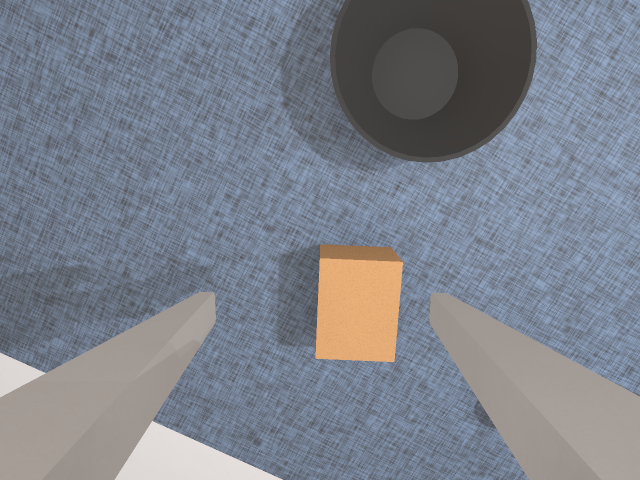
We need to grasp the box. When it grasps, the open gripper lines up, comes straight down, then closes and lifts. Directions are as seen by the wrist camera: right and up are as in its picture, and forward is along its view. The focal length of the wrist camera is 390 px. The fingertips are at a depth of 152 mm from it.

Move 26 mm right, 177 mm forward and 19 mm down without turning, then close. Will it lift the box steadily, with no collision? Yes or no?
Yes

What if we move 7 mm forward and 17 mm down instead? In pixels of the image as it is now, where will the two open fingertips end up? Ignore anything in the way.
(220, 343) and (425, 344)

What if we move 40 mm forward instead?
(237, 292) and (406, 293)

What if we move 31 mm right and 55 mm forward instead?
(300, 288) and (458, 289)

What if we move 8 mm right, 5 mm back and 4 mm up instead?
(233, 298) and (455, 299)
